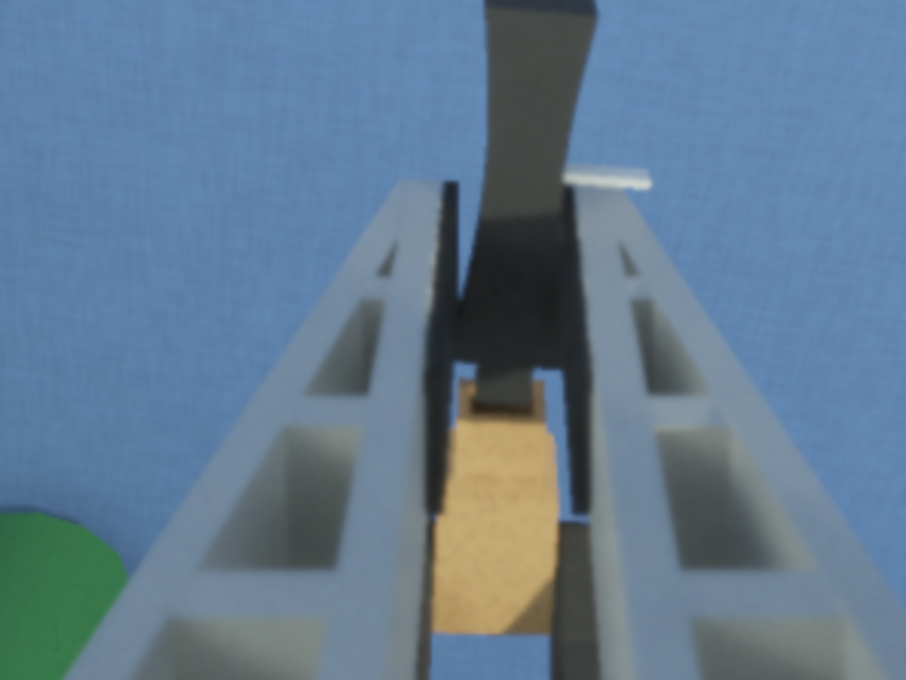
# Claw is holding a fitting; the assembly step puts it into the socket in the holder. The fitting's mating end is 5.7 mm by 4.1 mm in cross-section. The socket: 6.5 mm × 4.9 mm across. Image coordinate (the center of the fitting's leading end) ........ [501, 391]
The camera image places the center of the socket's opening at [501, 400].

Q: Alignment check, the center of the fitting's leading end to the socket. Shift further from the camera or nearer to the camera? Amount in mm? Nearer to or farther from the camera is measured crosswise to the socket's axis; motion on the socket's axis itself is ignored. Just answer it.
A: 0 mm
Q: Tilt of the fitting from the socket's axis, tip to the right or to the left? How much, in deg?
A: 2° left
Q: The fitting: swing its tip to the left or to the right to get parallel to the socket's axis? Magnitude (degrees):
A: 2° right
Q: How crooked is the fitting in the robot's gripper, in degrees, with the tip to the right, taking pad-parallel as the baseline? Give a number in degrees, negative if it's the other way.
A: -5
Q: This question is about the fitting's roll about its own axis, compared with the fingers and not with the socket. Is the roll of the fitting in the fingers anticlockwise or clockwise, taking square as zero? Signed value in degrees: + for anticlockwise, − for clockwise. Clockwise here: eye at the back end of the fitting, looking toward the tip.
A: 0
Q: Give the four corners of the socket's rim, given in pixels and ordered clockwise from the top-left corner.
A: [470, 384], [532, 387], [534, 416], [469, 414]
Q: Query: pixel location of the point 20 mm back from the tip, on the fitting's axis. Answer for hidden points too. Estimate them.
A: [519, 208]
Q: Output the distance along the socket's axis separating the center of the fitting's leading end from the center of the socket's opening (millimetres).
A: 1
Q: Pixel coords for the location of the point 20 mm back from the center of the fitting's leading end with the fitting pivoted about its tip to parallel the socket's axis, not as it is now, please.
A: [511, 209]
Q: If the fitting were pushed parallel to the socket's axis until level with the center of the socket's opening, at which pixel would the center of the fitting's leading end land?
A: [501, 398]
